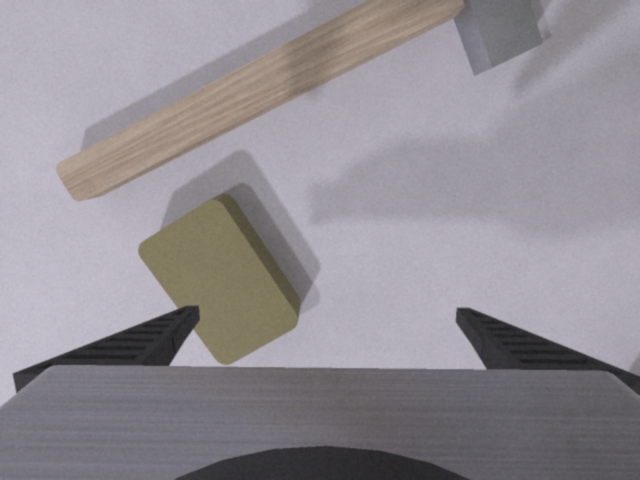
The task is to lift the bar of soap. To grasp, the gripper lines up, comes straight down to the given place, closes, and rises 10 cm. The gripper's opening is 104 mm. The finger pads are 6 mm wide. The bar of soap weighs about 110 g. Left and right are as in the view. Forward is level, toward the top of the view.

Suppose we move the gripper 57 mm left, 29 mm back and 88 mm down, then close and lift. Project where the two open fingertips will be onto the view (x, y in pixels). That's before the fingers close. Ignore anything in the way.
[155, 297] and [318, 298]

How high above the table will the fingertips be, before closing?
8 mm

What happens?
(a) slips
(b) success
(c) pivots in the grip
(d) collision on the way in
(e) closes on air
b

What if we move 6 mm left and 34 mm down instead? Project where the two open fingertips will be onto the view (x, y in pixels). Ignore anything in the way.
[208, 283] and [421, 285]

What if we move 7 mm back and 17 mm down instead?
[212, 310] and [443, 312]
